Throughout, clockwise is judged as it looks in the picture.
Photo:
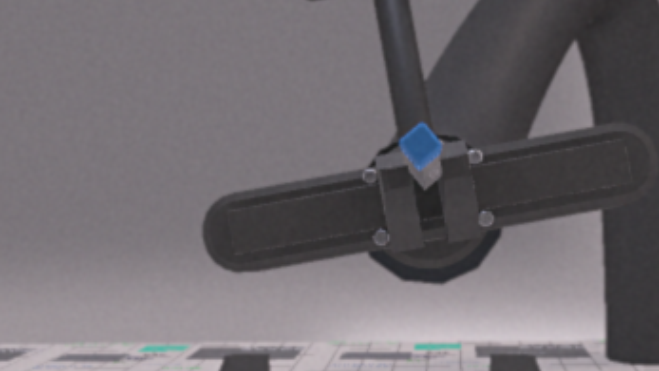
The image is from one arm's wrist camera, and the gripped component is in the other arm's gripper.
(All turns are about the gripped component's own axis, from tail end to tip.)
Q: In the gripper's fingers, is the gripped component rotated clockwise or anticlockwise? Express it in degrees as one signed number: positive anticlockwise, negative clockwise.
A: +30

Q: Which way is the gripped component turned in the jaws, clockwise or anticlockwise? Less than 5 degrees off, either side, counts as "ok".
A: anticlockwise
